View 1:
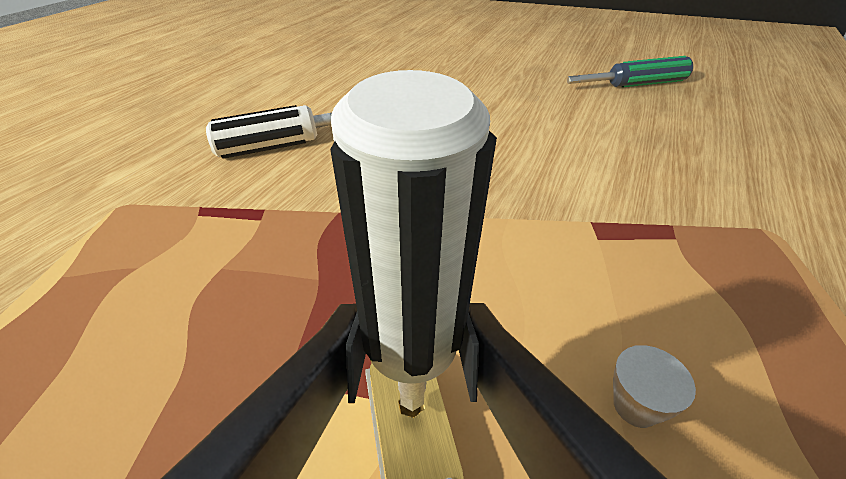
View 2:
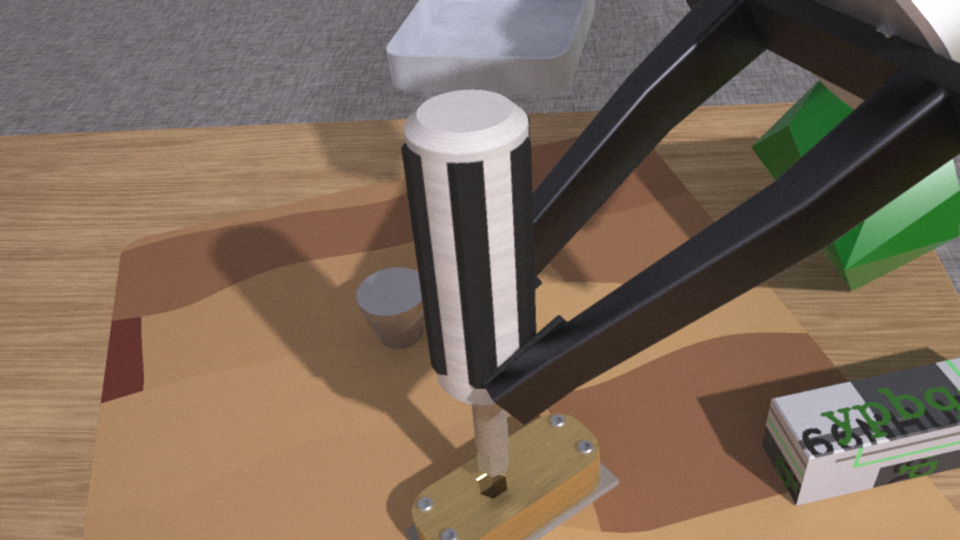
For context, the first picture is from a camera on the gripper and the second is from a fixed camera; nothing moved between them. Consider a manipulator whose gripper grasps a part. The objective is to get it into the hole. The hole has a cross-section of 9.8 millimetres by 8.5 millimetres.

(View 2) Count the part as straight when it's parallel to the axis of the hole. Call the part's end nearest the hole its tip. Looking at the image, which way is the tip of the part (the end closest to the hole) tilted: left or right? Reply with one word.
left
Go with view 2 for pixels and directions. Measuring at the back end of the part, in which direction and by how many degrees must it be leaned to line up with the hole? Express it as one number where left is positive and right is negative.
+4°
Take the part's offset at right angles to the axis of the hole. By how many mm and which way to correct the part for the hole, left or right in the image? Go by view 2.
1.6 mm left
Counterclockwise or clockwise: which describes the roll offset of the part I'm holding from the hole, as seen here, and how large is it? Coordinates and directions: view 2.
Clockwise, 12°.
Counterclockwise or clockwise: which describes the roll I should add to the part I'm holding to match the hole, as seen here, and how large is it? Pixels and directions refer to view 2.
Counterclockwise, 12°.
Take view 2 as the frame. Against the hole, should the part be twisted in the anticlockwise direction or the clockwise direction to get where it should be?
anticlockwise
